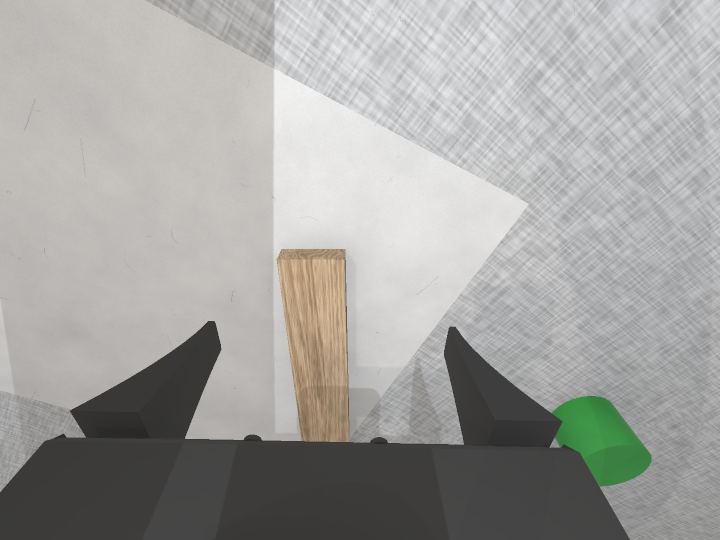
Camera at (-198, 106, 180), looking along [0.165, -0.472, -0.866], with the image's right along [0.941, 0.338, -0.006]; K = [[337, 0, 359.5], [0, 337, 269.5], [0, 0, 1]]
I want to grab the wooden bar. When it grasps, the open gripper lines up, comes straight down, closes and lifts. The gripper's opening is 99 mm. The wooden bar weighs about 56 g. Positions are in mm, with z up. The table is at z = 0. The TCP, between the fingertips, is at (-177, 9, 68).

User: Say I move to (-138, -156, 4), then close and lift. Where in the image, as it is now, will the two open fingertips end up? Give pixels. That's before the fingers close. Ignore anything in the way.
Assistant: (265, 436) and (381, 438)

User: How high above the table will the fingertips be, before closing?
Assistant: 4 mm

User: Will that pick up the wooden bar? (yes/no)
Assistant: yes
